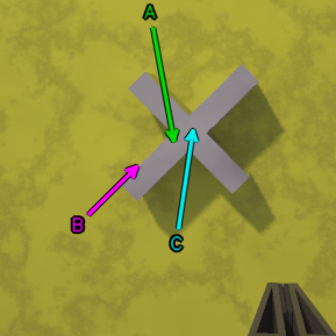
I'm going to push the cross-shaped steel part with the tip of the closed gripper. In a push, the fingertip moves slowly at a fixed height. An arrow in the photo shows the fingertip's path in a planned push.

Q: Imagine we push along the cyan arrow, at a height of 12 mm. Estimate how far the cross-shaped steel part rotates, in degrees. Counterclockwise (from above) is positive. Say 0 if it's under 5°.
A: 0

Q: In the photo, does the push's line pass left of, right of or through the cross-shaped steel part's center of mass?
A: Through it

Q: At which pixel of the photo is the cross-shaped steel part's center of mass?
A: (192, 131)
